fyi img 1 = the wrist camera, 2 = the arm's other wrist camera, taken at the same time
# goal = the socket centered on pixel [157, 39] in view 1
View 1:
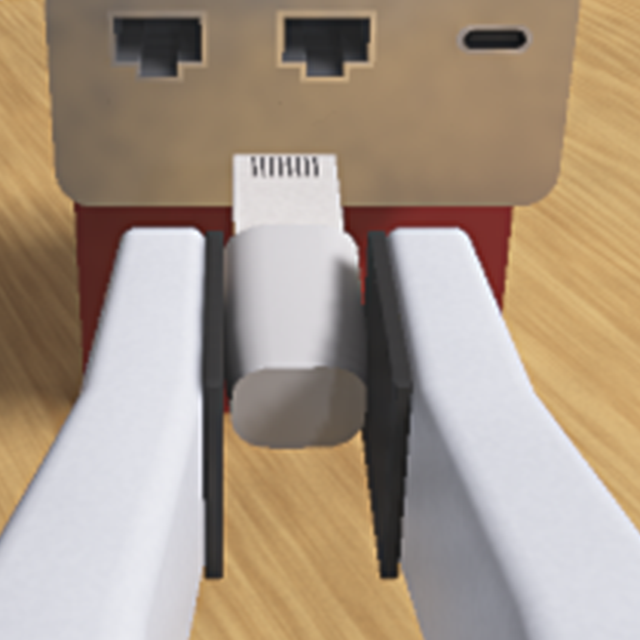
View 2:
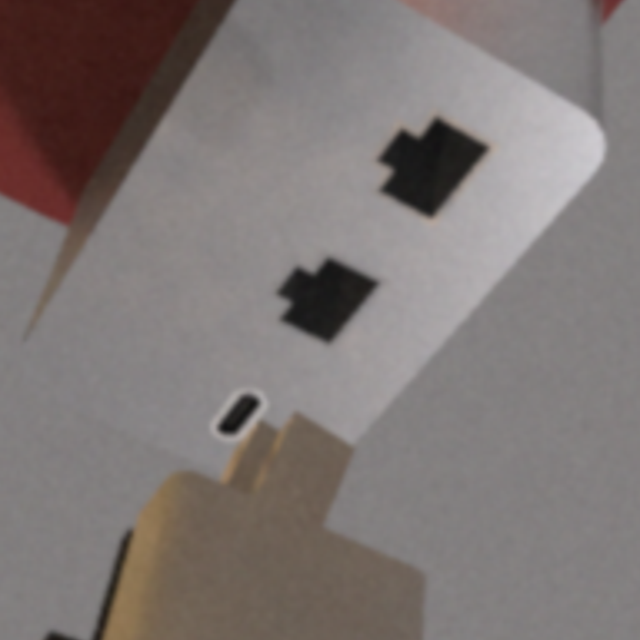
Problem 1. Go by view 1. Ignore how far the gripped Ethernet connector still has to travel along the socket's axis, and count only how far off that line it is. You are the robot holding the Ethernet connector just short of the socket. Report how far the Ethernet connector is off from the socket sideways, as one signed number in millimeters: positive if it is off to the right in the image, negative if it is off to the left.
+16 mm
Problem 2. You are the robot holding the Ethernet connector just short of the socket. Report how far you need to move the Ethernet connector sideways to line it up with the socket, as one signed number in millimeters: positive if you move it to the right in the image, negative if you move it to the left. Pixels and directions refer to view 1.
-16 mm
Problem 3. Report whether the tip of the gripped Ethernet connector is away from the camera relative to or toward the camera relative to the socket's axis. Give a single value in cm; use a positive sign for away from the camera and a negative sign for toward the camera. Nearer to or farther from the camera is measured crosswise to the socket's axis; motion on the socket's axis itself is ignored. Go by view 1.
0.3
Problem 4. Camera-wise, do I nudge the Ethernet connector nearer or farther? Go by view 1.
nearer
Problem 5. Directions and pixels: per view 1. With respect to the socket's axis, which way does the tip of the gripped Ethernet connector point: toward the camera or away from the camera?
Toward
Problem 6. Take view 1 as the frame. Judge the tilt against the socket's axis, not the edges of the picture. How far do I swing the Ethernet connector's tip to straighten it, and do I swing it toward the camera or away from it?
10°, away from the camera
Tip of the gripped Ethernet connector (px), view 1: (283, 176)
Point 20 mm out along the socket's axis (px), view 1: (150, 106)
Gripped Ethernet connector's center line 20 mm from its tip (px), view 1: (291, 299)
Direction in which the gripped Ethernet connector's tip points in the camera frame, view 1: [-0.01, -0.60, 0.80]
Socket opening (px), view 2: (433, 169)
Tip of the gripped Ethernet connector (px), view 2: (297, 461)
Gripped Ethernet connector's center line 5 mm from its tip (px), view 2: (281, 496)
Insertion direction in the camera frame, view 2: [0.01, -0.68, 0.73]
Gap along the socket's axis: 3.2 cm
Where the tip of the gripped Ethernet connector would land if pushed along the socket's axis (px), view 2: (337, 251)
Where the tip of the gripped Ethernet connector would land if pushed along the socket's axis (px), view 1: (274, 58)
